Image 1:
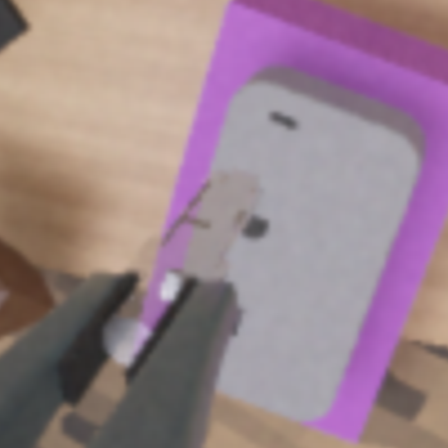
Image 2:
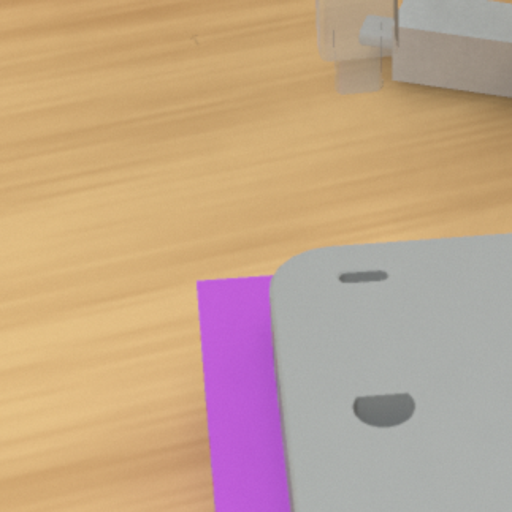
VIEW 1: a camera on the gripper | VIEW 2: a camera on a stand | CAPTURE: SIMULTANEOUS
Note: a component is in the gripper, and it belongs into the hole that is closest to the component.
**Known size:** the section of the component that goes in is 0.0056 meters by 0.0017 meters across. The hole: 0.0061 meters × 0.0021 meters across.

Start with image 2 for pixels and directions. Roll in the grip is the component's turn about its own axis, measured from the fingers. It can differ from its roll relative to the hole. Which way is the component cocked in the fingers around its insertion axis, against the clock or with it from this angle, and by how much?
With the clock, 18°

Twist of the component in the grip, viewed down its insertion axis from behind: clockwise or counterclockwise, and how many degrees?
Clockwise 18°
